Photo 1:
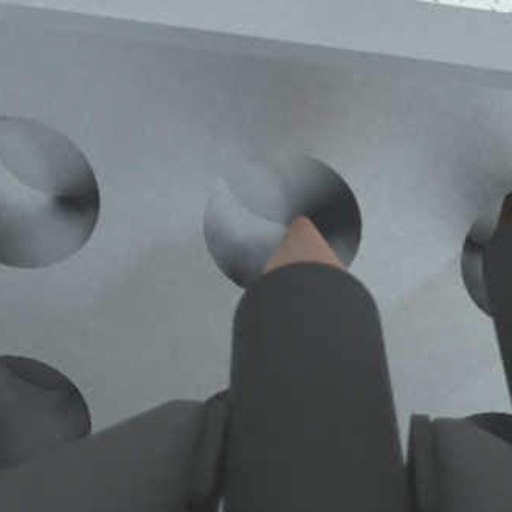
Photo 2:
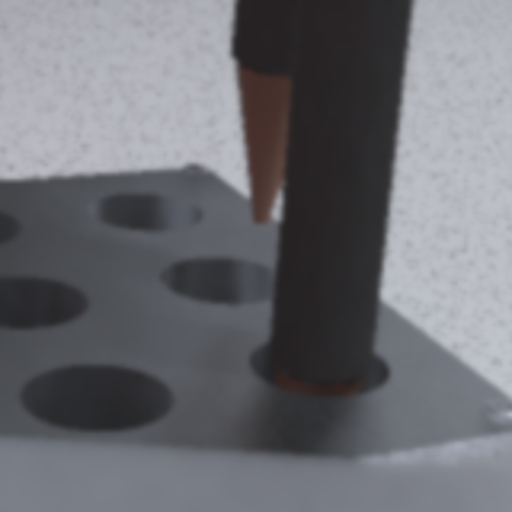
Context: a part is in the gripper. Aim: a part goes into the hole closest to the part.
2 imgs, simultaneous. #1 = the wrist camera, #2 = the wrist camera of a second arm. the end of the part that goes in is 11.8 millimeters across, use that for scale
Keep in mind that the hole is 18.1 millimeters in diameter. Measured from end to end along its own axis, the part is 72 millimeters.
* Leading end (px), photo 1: [301, 227]
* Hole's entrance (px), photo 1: [282, 227]
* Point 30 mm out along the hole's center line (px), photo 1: [269, 352]
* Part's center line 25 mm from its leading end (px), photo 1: [307, 335]
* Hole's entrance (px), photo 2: [223, 280]
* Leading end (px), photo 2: [260, 221]
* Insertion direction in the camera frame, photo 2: [-0.09, 0.93, 0.37]
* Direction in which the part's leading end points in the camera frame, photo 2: [-0.12, 0.91, 0.40]
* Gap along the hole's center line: 9.2 mm
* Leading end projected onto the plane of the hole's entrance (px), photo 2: [256, 282]
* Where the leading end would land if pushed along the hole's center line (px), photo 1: [303, 195]
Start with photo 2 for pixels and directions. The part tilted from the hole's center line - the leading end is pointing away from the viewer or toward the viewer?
Away
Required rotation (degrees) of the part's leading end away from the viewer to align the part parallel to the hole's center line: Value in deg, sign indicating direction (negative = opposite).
-2
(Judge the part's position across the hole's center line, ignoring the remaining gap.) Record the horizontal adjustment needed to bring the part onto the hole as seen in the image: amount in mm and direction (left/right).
4.6 mm left
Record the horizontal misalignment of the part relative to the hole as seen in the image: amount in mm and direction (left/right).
4.6 mm right
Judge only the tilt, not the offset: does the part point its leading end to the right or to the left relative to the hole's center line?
Left
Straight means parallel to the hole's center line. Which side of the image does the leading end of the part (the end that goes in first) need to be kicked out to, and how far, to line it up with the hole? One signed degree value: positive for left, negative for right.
-2°
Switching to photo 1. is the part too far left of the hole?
no
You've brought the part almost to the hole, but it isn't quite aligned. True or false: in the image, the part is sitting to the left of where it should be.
False
